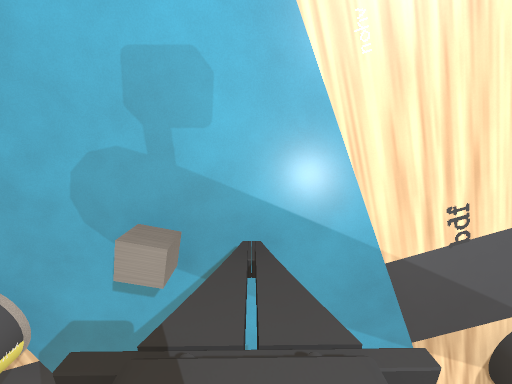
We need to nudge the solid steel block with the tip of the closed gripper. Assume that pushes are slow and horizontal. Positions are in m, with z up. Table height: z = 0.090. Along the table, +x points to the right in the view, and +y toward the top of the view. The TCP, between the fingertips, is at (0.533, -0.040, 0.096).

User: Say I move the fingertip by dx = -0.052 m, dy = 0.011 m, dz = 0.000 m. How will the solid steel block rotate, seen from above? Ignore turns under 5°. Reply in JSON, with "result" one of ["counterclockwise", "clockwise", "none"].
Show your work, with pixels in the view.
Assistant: The push goes from (251, 248) to (169, 234).
In the view, it goes mostly left.
The center of mass is at (149, 254). Projected to the push's height, it's at (153, 250).
The push's line passes above the center of mass.
Pushing left, above the center of mass, turns it counterclockwise.
Answer: {"result": "counterclockwise"}

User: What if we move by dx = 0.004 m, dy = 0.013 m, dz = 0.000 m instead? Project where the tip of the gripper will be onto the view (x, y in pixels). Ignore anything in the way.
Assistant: (257, 230)
